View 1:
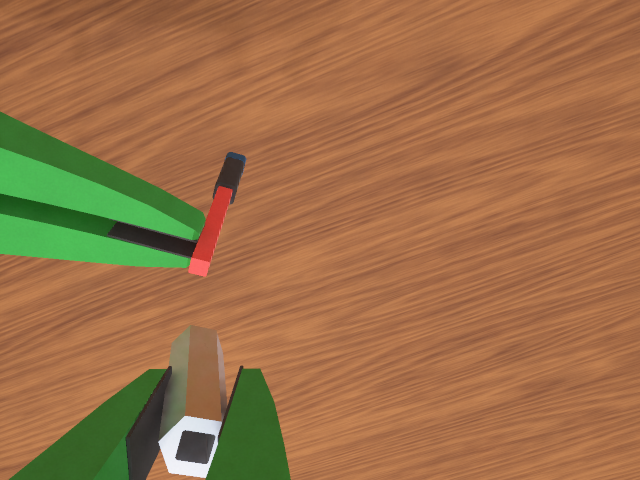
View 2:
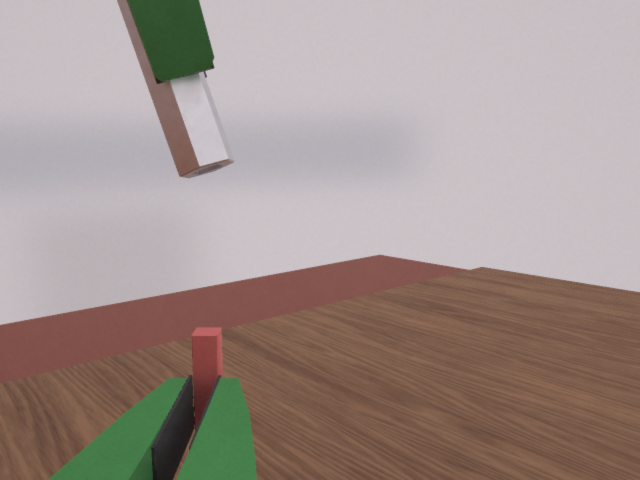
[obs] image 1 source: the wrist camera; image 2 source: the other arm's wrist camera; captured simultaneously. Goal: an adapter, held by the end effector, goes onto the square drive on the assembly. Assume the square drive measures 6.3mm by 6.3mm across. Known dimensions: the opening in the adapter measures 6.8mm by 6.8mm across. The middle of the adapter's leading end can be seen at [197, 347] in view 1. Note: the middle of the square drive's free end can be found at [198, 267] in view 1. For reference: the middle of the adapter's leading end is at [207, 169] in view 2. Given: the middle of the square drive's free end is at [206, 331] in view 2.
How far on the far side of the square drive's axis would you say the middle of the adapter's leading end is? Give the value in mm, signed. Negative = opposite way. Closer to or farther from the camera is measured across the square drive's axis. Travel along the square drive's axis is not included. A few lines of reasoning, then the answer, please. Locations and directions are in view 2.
View 2: leading end at [207, 169], square drive at [206, 331]
View 1: leading end at [197, 347], square drive at [198, 267]
Let g be the gap along the axis, d the offset away from view 2's camera, and s the offset to the right in view 2
s ≈ 1.6 mm
In view 2 it looks 39.6 mm out along the axis: 0.95 g + 0.31 d = 39.6
In view 1 it looks 7.1 mm across the axis (right is positive): 0.96 d + 0.29 s = 7.1
Solving: g = 39.4 mm, d = 6.9 mm
=> 6.9

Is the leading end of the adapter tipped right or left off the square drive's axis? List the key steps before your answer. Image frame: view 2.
Leading end at [207, 169]
20 mm back along its center line: [180, 92]
If it were straight, that would be at [205, 86]
The difference has a component of 24.9 px left
At about 4.19 px/mm, that's 24.9 / 4.19 = 5.9 mm
Its tail end leans asin(5.9 / 20) = 17° that way, so its leading end points right
=> right

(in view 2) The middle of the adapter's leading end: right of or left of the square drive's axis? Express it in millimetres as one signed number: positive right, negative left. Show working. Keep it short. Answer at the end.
Leading end at [207, 169], square drive at [206, 331]
Gap along the axis ≈ 39.4 mm
Pushed straight on, it lands at [212, 322]
Its miss has a component of 6.4 px right
Scale that way ≈ 4.04 px/mm
Offset = 6.4 / 4.04 = 1.6 mm
=> 1.6

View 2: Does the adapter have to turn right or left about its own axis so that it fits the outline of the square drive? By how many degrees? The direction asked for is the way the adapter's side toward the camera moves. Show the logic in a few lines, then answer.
Across its leading end, its midline runs from [184, 178] to [232, 161]
Matched to the square drive, that would run from [183, 178] to [232, 161]
So it's rolled about 2° left
=> 2 degrees right

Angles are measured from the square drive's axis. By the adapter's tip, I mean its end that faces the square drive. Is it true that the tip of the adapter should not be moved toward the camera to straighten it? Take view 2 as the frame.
Yes

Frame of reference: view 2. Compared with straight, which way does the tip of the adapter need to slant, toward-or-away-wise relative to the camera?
Away from the camera
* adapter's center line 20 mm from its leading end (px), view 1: [197, 379]
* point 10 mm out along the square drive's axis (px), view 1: [193, 283]
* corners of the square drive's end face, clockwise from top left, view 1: [191, 257], [209, 262], [206, 277], [188, 272]
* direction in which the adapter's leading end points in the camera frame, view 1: [-0.20, -0.22, 0.96]
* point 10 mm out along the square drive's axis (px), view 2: [205, 292]
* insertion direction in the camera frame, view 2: [0.00, 0.99, 0.16]
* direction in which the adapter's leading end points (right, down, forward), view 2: [0.33, 0.94, 0.04]
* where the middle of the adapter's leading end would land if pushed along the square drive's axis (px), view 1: [219, 272]

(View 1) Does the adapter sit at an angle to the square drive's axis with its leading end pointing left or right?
left

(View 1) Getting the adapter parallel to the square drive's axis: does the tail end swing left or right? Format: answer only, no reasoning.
left
